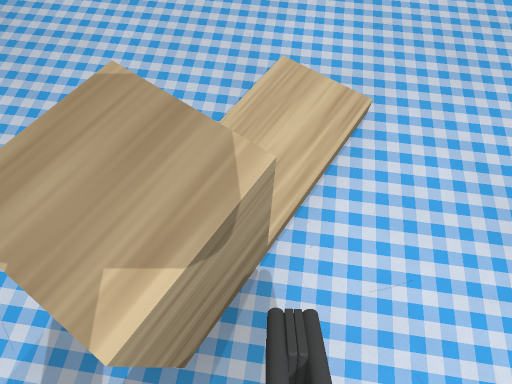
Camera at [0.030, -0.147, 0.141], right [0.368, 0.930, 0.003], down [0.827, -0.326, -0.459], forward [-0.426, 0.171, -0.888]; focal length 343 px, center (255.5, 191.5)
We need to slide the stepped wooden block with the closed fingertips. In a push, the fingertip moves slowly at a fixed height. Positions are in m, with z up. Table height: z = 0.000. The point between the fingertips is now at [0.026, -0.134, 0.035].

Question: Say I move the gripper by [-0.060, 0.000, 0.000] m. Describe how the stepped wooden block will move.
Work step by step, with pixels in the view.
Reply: The push goes from [290, 334] to [223, 169].
In the view, it goes mostly up.
The center of mass is at [185, 211]. Projected to the push's height, it's at [183, 207].
The push's line passes right of the center of mass.
Pushing up, right of the center of mass, turns it counterclockwise.
Answer: It slides, and turns counterclockwise by about 30° (seen from above).
